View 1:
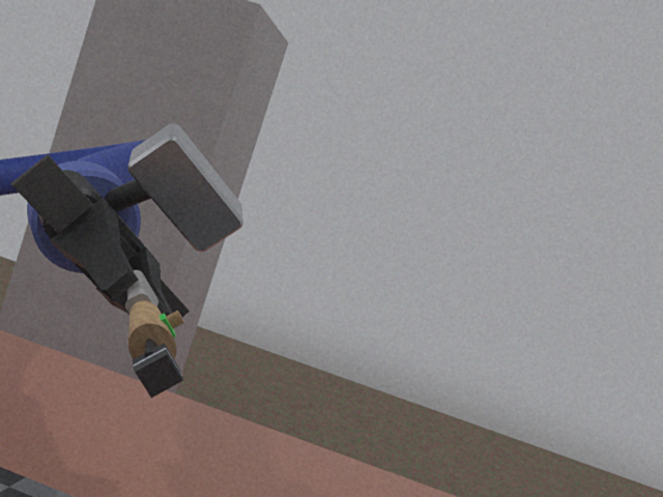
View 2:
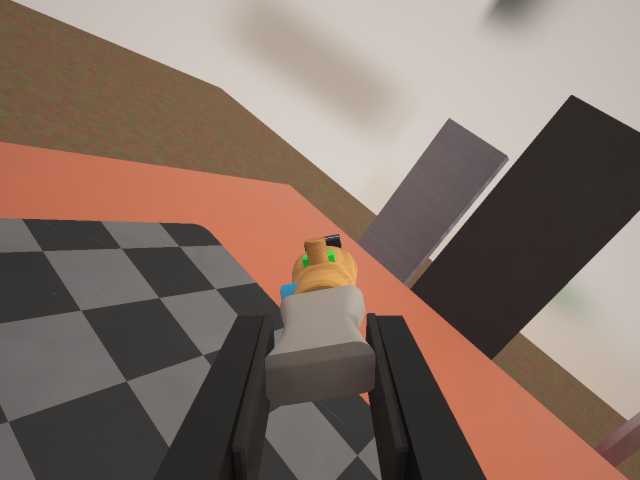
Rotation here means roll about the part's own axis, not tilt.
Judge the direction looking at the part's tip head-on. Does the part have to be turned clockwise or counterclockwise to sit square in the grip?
Counterclockwise

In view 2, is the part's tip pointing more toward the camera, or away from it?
Away

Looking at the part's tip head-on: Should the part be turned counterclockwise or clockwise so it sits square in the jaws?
Counterclockwise

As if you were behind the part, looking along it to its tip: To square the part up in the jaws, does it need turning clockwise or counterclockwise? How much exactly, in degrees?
11° clockwise
